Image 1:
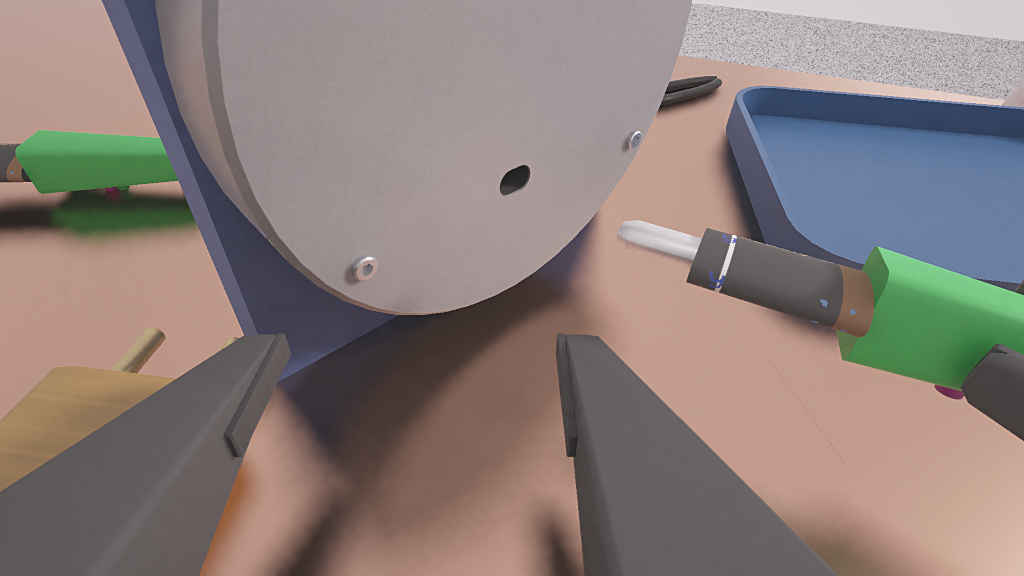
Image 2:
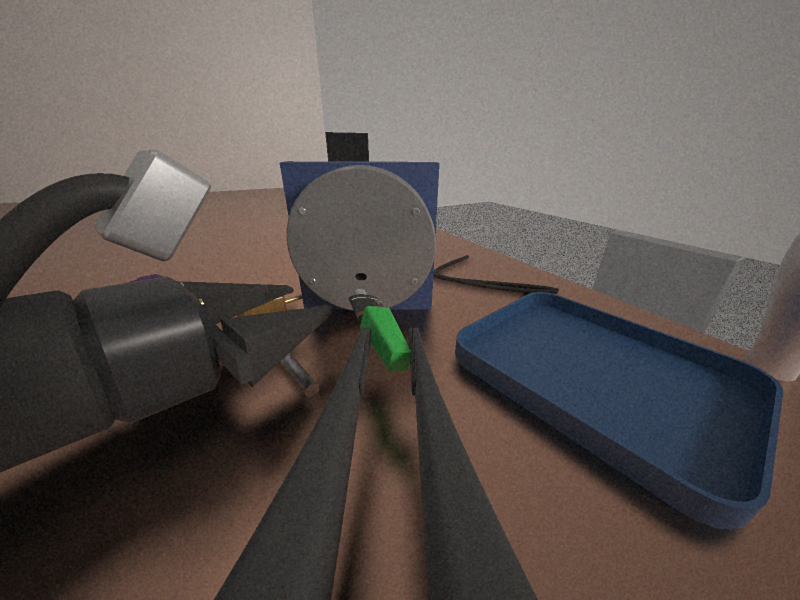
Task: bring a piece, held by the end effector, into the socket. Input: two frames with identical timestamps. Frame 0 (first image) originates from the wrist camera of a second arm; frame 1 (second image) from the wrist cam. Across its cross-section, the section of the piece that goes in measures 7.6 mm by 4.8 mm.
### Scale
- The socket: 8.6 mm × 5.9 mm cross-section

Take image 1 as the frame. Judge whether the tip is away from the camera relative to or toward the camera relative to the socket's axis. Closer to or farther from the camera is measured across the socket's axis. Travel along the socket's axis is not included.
Away
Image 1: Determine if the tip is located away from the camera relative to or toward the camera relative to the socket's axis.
Away
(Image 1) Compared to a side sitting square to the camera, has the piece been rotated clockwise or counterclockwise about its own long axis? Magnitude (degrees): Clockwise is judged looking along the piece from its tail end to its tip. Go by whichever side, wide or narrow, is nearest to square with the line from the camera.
19.7 degrees counterclockwise
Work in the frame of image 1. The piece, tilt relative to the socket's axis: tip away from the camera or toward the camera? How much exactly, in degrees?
15.8 degrees toward
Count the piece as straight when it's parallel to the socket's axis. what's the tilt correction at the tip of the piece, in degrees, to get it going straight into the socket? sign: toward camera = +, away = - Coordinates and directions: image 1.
-15.8°
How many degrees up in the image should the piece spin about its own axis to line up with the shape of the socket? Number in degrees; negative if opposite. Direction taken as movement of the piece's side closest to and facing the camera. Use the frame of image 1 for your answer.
-15.2
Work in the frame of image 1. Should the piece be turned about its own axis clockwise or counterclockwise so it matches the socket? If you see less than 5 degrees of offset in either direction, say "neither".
Counterclockwise
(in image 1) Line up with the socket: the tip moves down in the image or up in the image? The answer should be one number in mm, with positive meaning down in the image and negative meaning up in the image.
+1.7
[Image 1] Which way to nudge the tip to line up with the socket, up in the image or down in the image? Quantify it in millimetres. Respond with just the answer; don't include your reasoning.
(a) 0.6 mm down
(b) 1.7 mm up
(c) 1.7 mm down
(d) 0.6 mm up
c
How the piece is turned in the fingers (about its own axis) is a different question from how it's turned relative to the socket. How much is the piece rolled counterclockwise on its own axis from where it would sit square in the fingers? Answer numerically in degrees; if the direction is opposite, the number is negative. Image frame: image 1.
-15.1
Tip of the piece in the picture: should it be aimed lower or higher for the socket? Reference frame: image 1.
higher
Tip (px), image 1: [620, 230]
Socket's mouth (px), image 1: [515, 180]
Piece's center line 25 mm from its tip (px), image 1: [758, 272]
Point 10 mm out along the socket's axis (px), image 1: [548, 200]
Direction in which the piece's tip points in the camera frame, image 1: [-0.89, -0.32, 0.33]
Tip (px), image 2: [359, 290]
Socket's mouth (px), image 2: [360, 276]
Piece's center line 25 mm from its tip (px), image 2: [368, 306]
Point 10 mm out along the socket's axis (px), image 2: [359, 282]
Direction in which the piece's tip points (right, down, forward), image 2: [-0.36, -0.43, 0.83]
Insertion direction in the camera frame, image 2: [-0.02, -0.46, 0.89]
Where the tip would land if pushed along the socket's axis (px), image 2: [363, 275]
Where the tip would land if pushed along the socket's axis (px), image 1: [521, 174]
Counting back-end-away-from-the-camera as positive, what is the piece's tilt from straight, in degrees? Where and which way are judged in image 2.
-6.4 degrees
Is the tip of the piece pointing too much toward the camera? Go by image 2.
No
